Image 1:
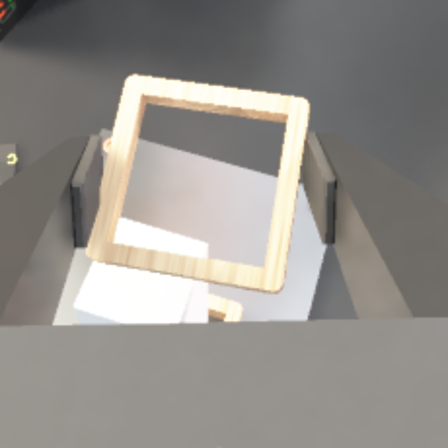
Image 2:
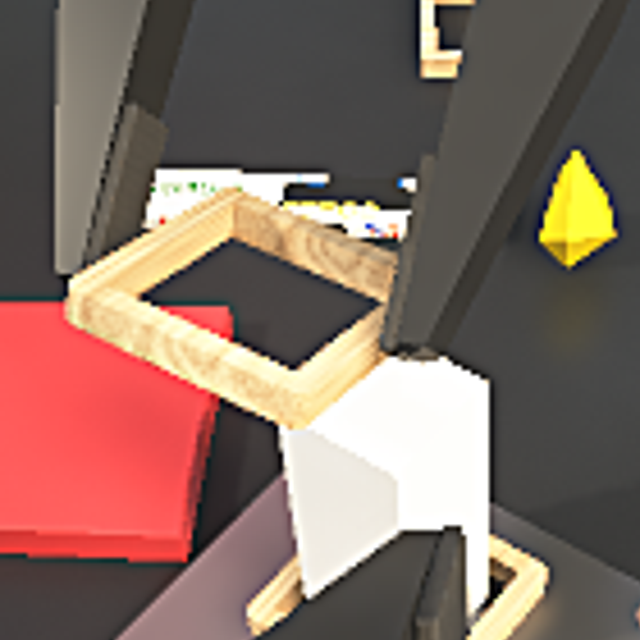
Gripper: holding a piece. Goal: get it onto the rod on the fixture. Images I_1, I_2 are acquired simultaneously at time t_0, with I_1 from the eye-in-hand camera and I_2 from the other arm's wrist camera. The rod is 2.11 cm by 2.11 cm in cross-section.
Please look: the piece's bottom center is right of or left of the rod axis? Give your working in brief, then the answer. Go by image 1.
Bottom at (202, 183), rod at (142, 274)
Gap along the axis ≈ 20.8 mm
Pushed straight on, it lands at (203, 232)
Its miss has a component of 65.2 px right
Scale that way ≈ 4.78 px/mm
Offset = 65.2 / 4.78 = 13.6 mm
Answer: right

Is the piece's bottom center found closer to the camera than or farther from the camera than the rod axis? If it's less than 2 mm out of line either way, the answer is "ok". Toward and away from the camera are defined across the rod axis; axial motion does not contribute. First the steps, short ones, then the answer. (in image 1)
Image 1: bottom at (202, 183), rod at (142, 274)
Image 2: bottom at (257, 316), rod at (381, 394)
Let g be the gap along the axis, d the offset away from image 1's camera, and s the offset to the right in image 1
s ≈ 13.6 mm
In image 1 it looks 14.3 mm out along the axis: 0.4 g + 0.91 d - 0.09 s = 14.3
In image 2 it looks 11.3 mm out along the axis: 0.68 g - 0.7 d + 0.2 s = 11.3
Solving: g = 20.8 mm, d = 7.9 mm
Answer: farther

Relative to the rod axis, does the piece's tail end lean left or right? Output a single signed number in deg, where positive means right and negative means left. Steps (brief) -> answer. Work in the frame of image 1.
Bottom at (202, 183)
10 mm back along its center line: (196, 169)
If it were straight, that would be at (202, 156)
The difference has a component of 7.4 px left
At about 5.52 px/mm, that's 7.4 / 5.52 = 1.3 mm
Its tail end leans asin(1.3 / 10) = 7° that way, so its bottom points right
Answer: -7

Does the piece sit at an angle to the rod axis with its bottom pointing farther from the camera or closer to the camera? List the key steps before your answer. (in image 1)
If it were straight, the piece would be seen about 30° from end-on
It's seen about 16° from end-on
Its tail end leans 30 - 16 = 14° closer to the camera, so its bottom points farther from the camera
Answer: farther

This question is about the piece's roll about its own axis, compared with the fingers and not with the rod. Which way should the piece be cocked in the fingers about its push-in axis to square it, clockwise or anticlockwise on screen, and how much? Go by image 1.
anticlockwise, 12°

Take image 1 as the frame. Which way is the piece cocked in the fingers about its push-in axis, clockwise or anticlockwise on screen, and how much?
clockwise, 12°

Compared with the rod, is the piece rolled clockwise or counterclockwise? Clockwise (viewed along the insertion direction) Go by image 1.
counterclockwise

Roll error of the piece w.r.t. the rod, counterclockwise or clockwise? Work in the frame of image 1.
counterclockwise
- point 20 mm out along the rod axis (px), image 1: (134, 230)
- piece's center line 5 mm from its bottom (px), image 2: (261, 282)
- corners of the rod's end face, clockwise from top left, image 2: (276, 408), (368, 321), (486, 381), (396, 475)
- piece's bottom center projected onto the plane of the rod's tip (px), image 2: (273, 423)

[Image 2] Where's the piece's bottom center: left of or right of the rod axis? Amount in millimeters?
left, 15.5 mm

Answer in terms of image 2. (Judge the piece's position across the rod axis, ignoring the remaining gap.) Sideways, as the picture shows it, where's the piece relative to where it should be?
Too far left
